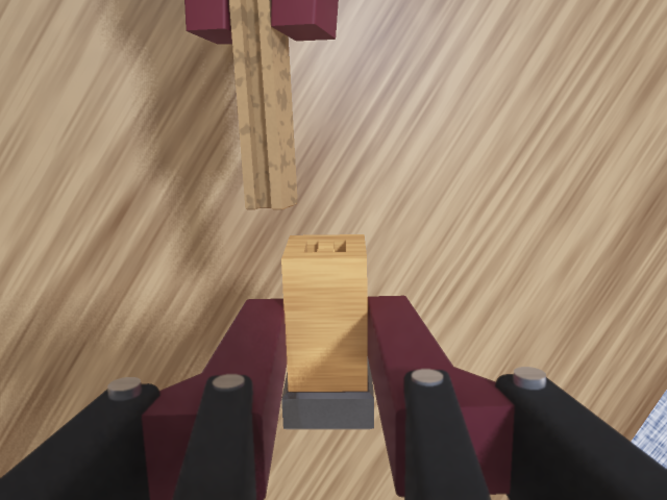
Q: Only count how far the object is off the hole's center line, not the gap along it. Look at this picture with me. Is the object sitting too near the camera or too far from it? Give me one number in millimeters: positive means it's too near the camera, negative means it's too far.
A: -2.9 mm

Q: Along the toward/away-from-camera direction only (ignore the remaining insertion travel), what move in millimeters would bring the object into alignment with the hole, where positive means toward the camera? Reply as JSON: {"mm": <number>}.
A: {"mm": 2.9}

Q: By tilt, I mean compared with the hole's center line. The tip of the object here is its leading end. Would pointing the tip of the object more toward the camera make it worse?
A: Yes

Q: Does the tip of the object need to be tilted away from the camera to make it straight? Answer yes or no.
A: yes

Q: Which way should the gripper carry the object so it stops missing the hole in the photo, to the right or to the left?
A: It should carry it to the right.
